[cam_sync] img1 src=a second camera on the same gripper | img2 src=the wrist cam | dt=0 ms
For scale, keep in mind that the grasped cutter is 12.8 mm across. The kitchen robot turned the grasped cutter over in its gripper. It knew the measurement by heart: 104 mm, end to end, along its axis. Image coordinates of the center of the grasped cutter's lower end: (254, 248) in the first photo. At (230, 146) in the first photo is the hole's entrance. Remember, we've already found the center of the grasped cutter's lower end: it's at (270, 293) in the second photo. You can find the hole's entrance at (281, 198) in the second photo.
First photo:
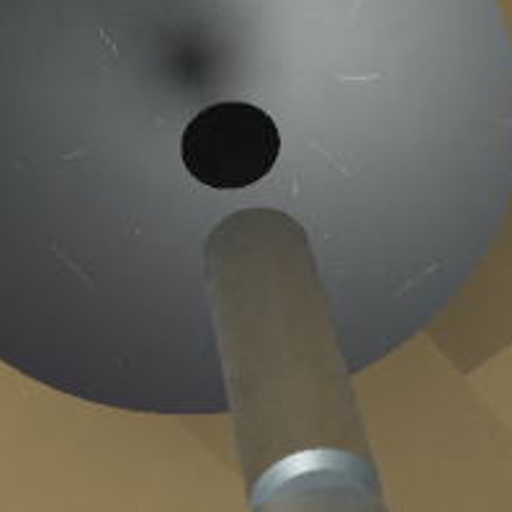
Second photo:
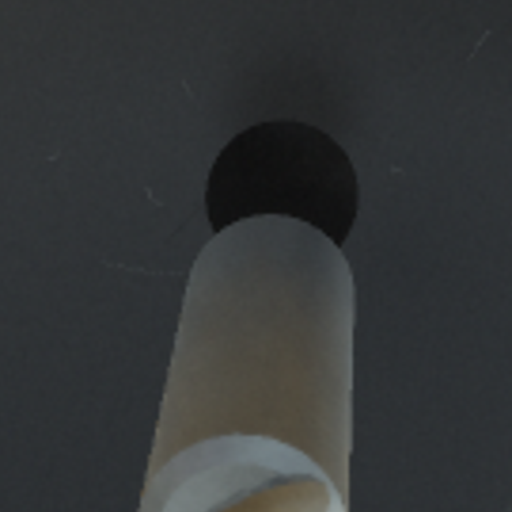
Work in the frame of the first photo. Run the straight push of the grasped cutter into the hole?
Yes. It's lined up and straight, so guide it straight in.
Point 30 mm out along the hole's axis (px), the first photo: (260, 269)
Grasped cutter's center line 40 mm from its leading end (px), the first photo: (306, 464)
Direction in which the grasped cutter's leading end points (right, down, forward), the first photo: [-0.15, -0.53, 0.83]
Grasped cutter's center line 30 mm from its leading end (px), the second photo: (253, 439)
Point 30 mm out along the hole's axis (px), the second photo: (268, 313)
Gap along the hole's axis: 25.4 mm
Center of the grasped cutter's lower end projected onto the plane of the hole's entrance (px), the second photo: (281, 197)
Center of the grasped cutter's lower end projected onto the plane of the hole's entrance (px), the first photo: (230, 146)
